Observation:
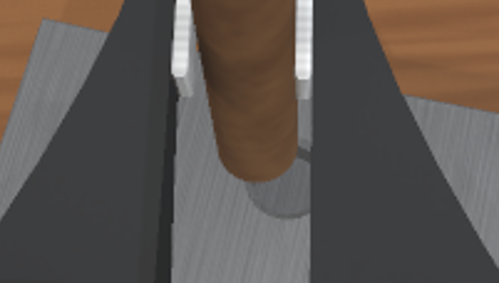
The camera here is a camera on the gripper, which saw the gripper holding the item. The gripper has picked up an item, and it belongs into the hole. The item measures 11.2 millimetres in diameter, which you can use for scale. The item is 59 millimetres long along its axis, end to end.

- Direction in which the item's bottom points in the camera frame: [-0.02, 0.51, 0.86]
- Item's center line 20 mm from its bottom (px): x=251, y=83
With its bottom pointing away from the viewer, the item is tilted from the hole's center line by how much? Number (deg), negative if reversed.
-4
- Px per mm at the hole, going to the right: 6.3
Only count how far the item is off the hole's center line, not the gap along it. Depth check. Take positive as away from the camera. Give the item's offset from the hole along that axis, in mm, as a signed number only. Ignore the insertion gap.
-1.3
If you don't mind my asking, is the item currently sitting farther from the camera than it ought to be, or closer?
closer
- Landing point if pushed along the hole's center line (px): x=263, y=187
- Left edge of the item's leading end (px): x=217, y=148
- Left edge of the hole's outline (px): x=251, y=180
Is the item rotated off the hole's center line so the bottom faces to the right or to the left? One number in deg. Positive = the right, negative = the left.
-1
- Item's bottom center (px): x=257, y=145
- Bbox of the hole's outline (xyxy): [251, 142, 323, 212]
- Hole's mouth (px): x=287, y=177
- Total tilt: 4°
